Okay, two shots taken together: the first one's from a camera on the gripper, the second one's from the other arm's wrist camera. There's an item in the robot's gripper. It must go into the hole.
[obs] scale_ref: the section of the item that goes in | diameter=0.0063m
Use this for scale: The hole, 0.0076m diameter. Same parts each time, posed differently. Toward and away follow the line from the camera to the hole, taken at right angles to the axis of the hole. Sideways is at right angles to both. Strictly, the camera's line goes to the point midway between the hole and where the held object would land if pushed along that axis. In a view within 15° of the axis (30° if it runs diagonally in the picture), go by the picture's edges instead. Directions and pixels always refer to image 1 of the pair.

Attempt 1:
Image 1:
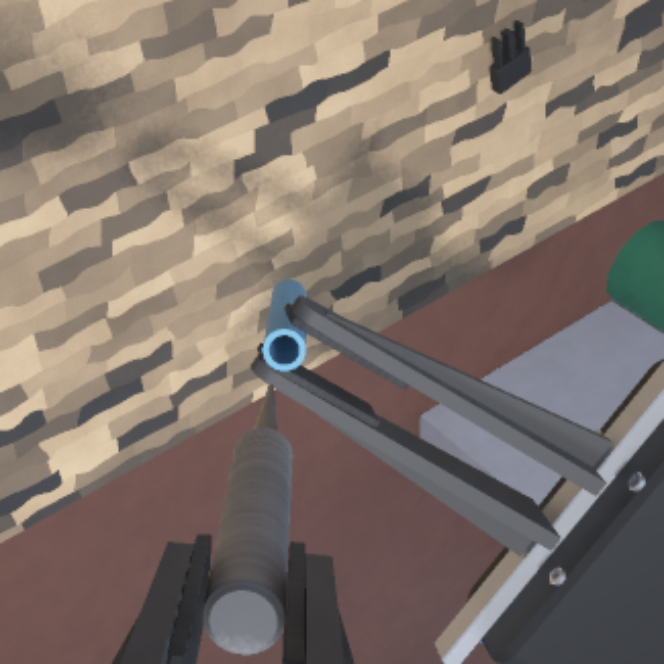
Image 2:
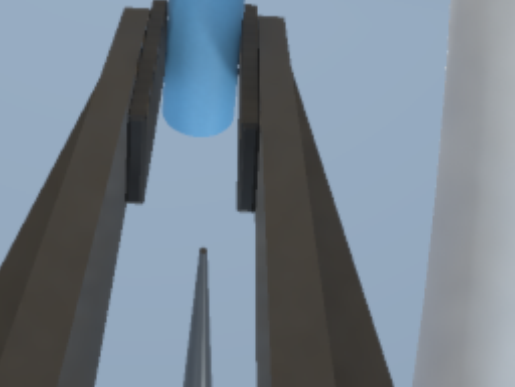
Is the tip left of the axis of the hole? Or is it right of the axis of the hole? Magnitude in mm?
Left, 2.3 mm
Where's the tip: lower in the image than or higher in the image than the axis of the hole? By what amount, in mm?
Lower, 1.5 mm
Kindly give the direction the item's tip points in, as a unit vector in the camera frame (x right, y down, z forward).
[0.09, -0.28, 0.96]

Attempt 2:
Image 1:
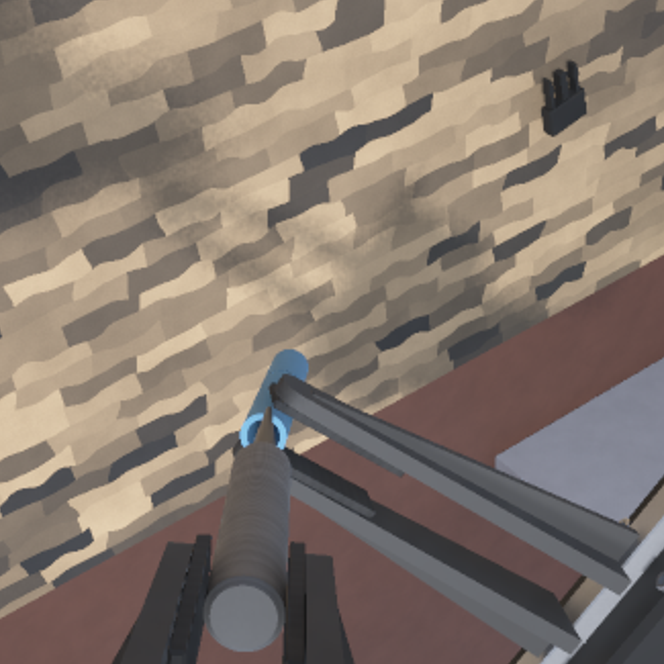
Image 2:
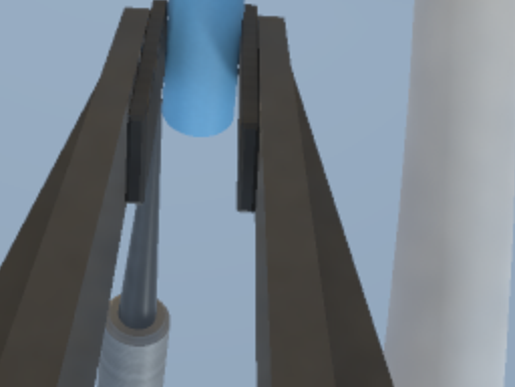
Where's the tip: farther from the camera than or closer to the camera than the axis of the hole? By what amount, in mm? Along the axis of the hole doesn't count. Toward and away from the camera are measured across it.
Closer, 6.3 mm
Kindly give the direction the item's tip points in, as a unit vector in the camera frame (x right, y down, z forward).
[0.08, -0.22, 0.97]
